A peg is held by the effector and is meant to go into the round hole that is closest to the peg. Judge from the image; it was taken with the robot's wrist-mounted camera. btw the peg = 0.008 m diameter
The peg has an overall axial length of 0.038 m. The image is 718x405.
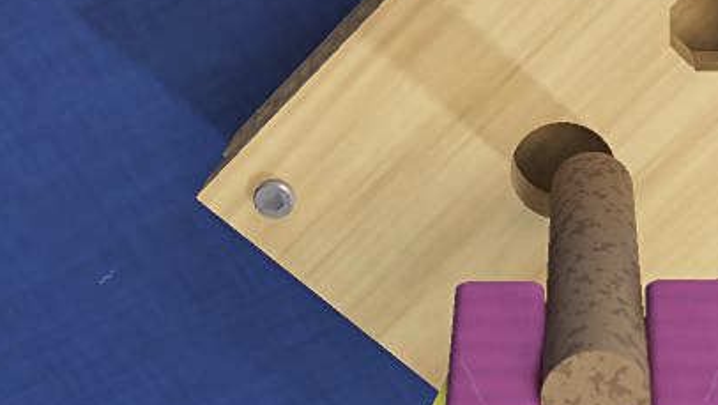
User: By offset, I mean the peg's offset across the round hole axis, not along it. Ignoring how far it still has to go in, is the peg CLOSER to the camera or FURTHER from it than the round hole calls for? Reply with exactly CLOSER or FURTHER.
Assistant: FURTHER
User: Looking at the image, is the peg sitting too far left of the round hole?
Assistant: No
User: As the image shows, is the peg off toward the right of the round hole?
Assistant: Yes
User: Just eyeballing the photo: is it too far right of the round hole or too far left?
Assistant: It's too far right.
